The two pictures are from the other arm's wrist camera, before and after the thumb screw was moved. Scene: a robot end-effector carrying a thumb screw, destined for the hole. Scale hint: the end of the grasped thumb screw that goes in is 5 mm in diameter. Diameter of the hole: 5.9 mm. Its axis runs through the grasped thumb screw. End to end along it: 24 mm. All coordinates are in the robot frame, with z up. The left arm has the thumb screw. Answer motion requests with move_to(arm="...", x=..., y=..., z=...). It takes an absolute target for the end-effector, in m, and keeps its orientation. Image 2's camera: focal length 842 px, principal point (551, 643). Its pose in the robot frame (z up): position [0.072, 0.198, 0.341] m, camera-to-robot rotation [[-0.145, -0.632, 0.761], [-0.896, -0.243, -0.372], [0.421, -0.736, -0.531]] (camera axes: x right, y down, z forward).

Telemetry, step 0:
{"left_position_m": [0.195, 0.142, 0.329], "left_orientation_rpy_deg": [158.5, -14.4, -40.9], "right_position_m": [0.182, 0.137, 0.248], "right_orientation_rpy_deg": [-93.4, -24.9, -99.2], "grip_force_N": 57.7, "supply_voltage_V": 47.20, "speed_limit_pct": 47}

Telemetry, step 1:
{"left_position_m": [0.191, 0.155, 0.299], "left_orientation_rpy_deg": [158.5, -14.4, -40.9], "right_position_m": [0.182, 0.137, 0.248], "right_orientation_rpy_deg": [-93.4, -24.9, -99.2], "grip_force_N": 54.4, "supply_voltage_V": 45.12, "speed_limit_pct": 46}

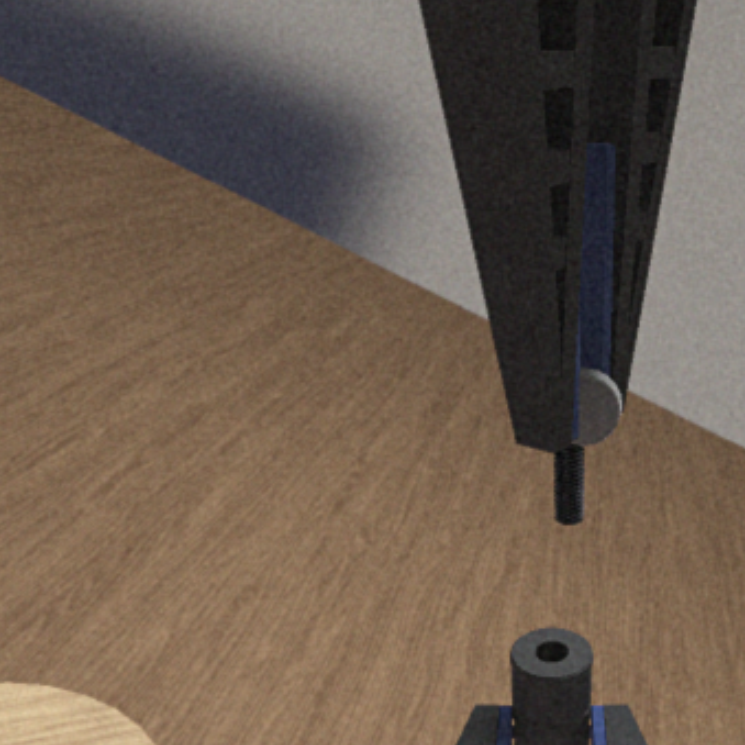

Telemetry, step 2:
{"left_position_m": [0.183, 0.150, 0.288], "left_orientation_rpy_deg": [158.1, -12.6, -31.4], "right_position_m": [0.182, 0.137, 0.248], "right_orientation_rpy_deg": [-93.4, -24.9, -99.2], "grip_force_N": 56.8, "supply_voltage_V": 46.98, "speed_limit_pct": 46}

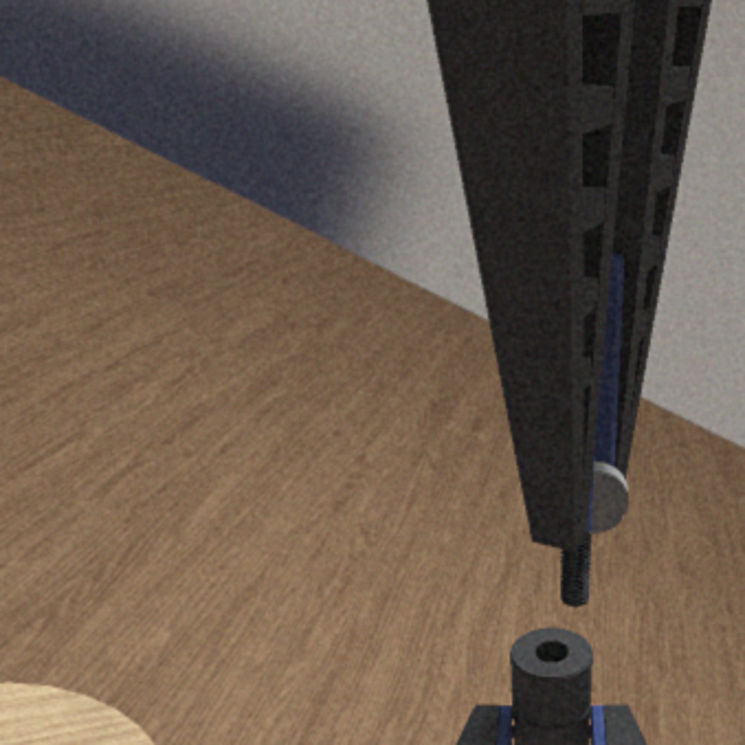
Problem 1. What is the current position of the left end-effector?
[0.183, 0.150, 0.288]
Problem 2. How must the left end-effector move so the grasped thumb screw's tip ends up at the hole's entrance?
move_to(arm="left", x=0.183, y=0.149, z=0.277)
